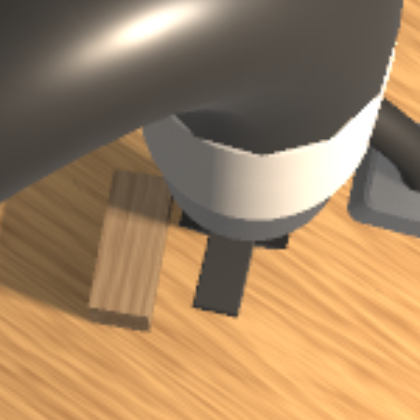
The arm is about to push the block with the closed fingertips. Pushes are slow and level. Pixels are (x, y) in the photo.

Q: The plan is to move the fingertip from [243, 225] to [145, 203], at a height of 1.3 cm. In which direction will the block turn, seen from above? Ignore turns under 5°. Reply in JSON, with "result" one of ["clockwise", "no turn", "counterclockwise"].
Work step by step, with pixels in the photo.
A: In the photo, it goes mostly left.
The center of mass is at [131, 251].
The push's line passes above the center of mass.
Pushing left, above the center of mass, turns it counterclockwise.
Answer: {"result": "counterclockwise"}
